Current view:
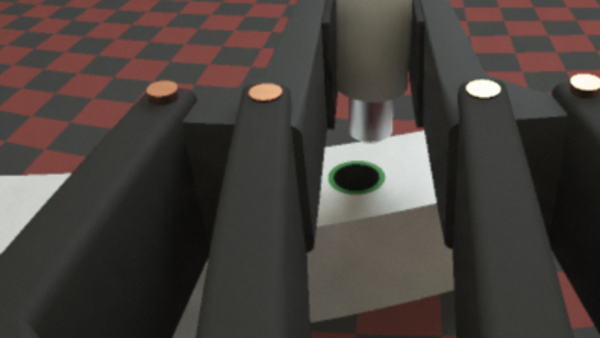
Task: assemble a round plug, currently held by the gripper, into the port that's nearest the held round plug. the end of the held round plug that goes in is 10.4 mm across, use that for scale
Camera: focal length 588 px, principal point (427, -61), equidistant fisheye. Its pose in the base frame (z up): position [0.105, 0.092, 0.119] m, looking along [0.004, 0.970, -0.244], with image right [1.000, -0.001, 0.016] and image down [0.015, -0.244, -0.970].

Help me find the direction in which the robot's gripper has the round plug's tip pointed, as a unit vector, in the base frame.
[-0.05, -0.01, -1.00]

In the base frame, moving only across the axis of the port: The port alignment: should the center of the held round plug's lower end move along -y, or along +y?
-y

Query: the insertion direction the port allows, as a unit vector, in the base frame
[0.00, 0.00, -1.00]

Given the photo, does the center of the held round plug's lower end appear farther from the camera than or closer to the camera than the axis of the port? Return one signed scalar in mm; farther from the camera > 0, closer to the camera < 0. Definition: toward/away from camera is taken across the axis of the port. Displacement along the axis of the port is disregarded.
+4.7

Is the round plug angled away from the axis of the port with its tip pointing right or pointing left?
Left
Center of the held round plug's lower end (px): (369, 135)
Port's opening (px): (356, 177)
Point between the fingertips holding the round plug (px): (373, 33)
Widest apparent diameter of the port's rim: 46 px
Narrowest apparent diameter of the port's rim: 27 px
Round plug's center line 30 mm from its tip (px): (374, 19)
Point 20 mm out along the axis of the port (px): (353, 106)
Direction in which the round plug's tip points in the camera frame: [-0.07, 0.97, 0.24]
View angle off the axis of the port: 53°
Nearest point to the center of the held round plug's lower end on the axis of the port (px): (355, 147)
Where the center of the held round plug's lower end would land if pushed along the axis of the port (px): (371, 165)
